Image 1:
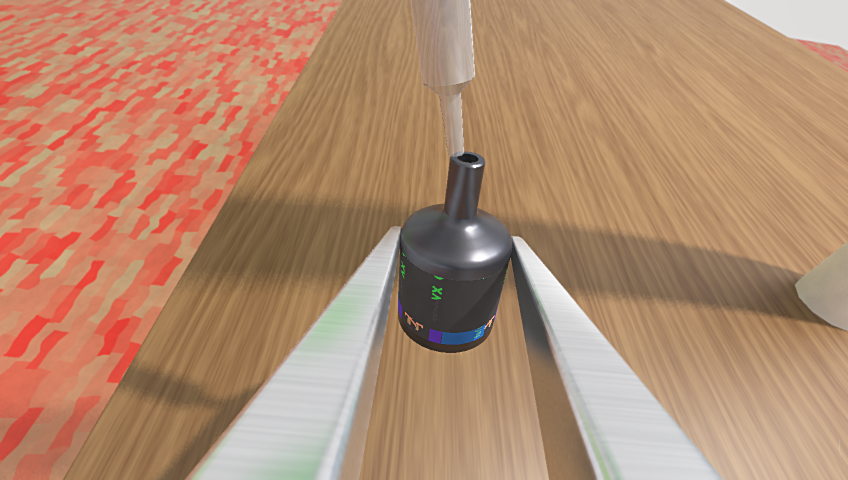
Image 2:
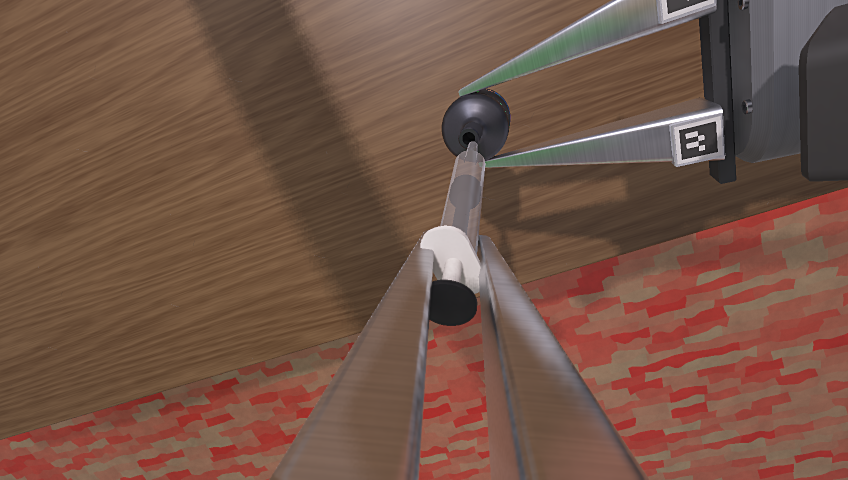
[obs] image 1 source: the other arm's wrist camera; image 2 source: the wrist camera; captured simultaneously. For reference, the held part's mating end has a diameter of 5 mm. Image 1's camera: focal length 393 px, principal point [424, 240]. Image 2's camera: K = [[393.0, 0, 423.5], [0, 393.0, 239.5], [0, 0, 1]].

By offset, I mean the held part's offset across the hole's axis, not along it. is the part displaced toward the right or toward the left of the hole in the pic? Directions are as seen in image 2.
toward the right

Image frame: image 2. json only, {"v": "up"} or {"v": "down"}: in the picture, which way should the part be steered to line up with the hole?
{"v": "up"}

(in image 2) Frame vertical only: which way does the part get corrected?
Toward the top

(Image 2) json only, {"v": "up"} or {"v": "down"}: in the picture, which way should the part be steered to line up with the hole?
{"v": "up"}

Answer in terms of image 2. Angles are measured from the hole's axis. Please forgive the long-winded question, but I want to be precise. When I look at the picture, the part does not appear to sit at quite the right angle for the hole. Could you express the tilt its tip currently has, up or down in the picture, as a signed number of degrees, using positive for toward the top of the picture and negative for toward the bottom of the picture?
+12°

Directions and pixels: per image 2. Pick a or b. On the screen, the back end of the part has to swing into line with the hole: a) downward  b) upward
b

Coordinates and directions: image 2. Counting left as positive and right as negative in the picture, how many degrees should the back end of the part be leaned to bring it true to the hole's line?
3°
